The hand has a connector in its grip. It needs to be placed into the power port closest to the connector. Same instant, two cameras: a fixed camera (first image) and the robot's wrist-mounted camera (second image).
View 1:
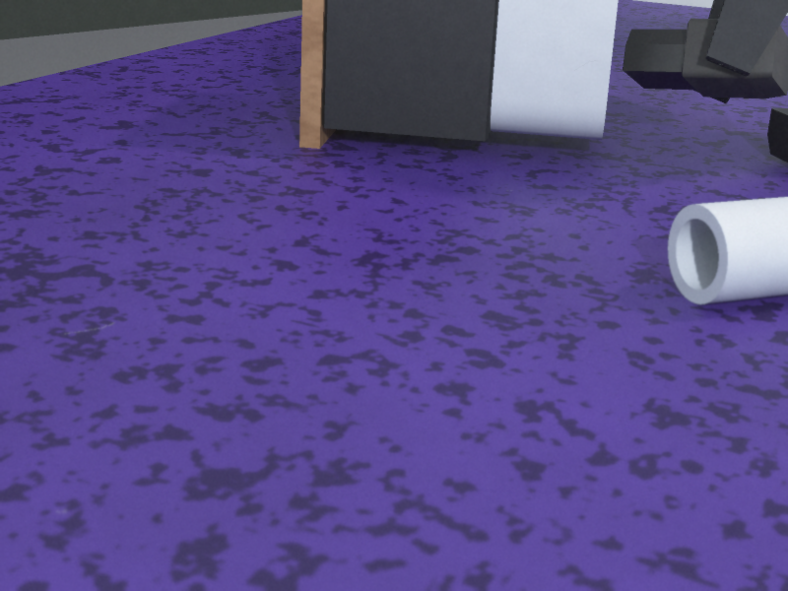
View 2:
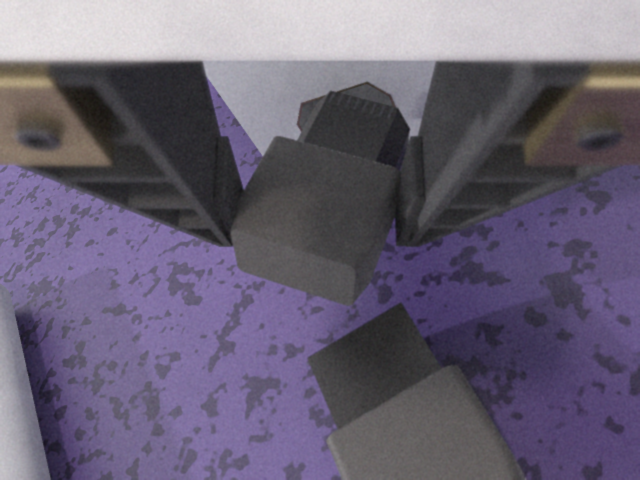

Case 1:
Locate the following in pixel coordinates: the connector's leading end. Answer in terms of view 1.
(635, 57)
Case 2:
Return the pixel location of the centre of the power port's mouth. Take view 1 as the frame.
(607, 72)
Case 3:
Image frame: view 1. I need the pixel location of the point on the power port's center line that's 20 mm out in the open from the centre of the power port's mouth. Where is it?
(677, 77)
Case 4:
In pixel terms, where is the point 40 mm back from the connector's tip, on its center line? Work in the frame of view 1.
(776, 60)
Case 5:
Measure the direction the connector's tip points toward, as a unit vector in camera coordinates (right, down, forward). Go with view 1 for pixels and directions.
[-0.88, -0.11, 0.46]
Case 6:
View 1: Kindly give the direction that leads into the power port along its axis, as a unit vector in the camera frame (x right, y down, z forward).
[-0.99, -0.10, 0.12]
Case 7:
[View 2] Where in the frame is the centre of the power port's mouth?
(345, 114)
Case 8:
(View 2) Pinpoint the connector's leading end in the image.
(362, 119)
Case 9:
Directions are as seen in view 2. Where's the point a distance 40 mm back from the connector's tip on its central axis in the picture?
(296, 262)
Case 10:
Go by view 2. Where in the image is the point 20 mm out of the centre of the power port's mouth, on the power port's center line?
(347, 177)
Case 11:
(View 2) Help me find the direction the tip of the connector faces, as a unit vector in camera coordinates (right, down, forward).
[0.35, -0.77, 0.54]
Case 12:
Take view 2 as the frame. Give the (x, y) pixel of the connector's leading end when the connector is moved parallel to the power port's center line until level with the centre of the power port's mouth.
(361, 96)
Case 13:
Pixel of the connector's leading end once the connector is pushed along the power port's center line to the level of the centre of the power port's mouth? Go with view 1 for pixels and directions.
(608, 55)
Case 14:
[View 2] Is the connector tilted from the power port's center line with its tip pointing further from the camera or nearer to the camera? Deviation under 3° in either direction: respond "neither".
neither
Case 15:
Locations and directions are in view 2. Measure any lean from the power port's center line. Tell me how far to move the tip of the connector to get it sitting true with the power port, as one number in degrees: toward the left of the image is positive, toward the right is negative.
20.5°
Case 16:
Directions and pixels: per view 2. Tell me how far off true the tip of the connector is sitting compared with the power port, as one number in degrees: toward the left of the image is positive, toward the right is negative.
-20.5°
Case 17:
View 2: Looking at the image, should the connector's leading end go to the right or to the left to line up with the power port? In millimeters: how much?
left, 4.0 mm
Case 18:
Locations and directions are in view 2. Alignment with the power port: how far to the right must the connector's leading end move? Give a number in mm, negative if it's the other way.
-4.0
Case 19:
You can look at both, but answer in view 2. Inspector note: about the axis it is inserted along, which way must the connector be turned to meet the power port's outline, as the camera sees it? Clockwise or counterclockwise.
counterclockwise
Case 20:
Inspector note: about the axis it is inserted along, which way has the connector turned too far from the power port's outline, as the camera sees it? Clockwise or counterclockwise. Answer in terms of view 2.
clockwise
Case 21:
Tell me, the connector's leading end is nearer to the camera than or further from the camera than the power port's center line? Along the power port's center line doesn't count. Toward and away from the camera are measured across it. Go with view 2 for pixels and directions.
nearer
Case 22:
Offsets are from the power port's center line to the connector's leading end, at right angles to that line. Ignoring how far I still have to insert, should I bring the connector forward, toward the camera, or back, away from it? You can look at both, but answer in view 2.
I should bring it back.
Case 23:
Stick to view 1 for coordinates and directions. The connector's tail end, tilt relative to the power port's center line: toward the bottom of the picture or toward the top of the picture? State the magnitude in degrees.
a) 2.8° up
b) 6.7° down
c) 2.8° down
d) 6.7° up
a
